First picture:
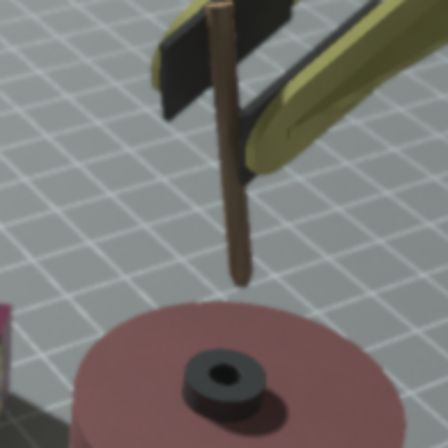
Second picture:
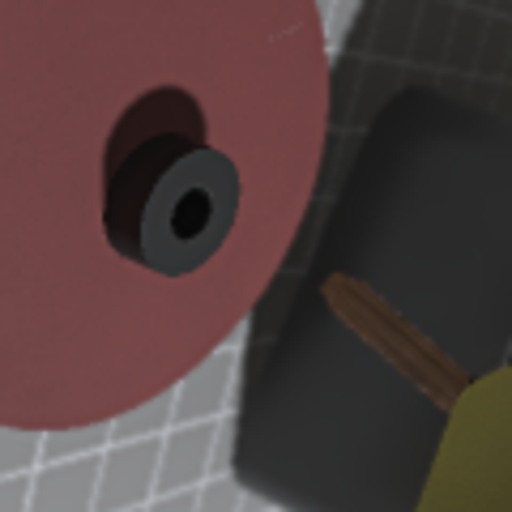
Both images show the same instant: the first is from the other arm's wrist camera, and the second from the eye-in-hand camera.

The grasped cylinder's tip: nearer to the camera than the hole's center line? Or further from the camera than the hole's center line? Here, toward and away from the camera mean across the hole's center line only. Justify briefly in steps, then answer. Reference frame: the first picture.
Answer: The first picture: tip at [242, 285], hole at [225, 374]
The second picture: tip at [331, 282], hole at [192, 213]
Let g be the gap along the axis, d the offset away from the first picture's camera, and s the offset to the right in the first picture
s ≈ 0.7 mm
In the first picture it looks 16.8 mm out along the axis: 0.78 g + 0.63 d = 16.8
In the second picture it looks 0.7 mm across the axis (down is positive): 0.92 d - 0.39 s = 0.7
Solving: g = 20.7 mm, d = 1.1 mm
Answer: Further
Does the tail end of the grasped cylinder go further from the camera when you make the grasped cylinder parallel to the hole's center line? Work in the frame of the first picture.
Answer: No
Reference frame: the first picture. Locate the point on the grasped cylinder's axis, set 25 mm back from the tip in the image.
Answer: [231, 157]
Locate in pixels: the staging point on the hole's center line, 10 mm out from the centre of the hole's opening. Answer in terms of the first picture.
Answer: [231, 333]
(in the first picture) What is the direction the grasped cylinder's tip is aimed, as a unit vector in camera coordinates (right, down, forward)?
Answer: [0.13, 0.91, 0.39]
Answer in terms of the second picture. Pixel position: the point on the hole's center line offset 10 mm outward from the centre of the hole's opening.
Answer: [261, 243]
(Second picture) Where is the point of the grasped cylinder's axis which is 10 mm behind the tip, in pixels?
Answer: [396, 338]
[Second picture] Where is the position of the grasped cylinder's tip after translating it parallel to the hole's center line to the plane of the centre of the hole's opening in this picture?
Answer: [184, 216]
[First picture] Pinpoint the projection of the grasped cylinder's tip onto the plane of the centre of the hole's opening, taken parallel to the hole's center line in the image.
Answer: [229, 371]
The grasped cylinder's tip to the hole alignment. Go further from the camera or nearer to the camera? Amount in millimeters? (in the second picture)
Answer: 1.1 mm further
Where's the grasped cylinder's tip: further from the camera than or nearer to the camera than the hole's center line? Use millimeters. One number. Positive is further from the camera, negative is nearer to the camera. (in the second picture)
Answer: -1.1
